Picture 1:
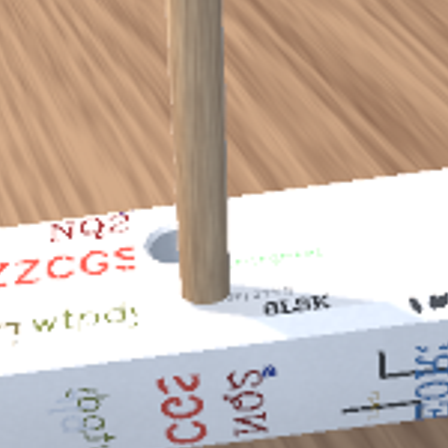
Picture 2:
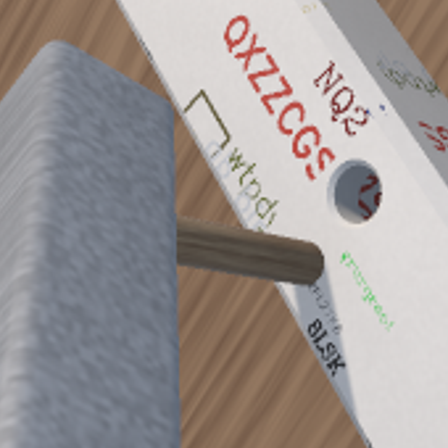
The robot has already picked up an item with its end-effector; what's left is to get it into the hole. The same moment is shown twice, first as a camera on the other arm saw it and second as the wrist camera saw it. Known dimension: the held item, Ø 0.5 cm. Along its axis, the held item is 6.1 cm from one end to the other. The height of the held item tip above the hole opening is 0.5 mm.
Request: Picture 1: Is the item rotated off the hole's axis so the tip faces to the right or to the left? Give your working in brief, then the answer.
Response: Tip at (205, 291)
20 mm back along its center line: (198, 108)
If it were straight, that would be at (182, 121)
The difference has a component of 17.5 px to the right
At about 10.85 px/mm, that's 17.5 / 10.85 = 1.6 mm
Its rear end leans asin(1.6 / 20) = 5° that way, so its tip points to the left
Answer: left
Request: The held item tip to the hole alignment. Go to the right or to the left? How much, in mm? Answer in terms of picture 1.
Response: left, 2.0 mm
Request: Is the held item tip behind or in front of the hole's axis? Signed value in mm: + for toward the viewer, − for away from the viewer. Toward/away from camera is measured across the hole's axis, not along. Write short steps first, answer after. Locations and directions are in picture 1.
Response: Picture 1: tip at (205, 291), hole at (179, 242)
Picture 2: tip at (304, 263), hole at (353, 193)
Let g be the gap along the axis, d the offset away from picture 1's camera, and s the offset to the right in picture 1
s ≈ 2.0 mm
In picture 1 it looks -5.3 mm out along the axis: 0.81 g + 0.59 d - 0.01 s = -5.3
In picture 2 it looks 4.1 mm out along the axis: 0.63 g - 0.51 d - 0.59 s = 4.1
Solving: g = 0.5 mm, d = -9.7 mm
Answer: +9.7
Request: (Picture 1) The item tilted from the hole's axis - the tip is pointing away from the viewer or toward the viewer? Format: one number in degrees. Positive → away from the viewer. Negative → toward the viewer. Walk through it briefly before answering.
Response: If it were straight, the item would be seen about 52° from end-on
It's seen about 59° from end-on
Its rear end leans 59 - 52 = 7° away from the viewer, so its tip points toward the viewer
Answer: -7
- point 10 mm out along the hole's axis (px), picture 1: (167, 164)
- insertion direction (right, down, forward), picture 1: [0.14, 0.75, 0.64]
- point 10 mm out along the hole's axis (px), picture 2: (293, 182)
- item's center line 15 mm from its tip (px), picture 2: (228, 249)
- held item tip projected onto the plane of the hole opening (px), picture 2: (307, 263)
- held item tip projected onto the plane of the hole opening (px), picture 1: (205, 295)
